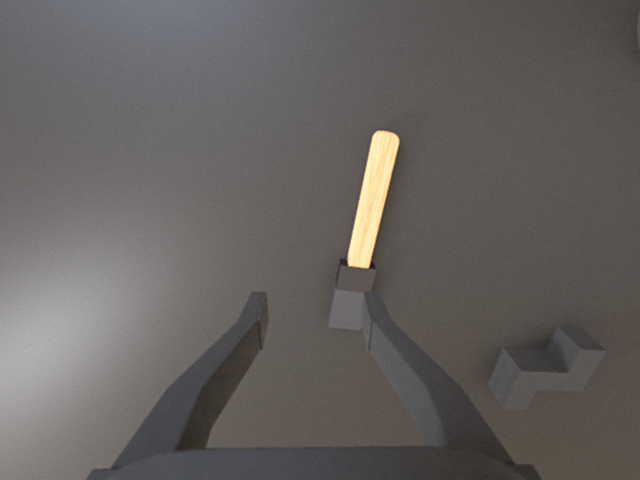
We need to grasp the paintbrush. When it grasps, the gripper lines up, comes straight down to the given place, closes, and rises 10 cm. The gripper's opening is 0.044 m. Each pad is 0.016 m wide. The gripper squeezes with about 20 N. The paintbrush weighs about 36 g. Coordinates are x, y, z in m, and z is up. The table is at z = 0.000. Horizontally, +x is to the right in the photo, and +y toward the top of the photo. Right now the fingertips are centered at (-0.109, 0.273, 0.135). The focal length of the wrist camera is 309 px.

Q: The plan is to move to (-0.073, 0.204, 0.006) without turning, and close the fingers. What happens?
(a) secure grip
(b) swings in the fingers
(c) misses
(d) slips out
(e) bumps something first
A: a
